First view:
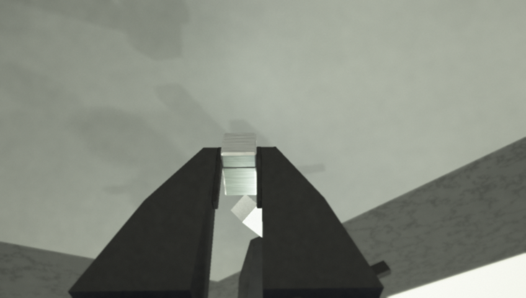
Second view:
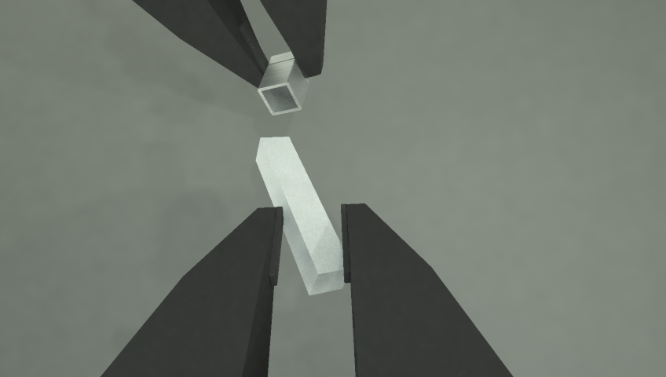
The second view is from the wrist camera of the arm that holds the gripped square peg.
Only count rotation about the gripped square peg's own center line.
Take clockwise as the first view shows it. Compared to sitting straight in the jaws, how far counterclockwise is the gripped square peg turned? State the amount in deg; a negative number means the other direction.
19
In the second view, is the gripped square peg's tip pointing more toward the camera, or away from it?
Away
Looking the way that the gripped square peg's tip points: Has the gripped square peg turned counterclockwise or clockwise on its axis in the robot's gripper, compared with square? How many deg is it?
19° clockwise
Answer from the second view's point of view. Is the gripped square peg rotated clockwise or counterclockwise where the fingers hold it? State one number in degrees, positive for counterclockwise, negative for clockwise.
-19
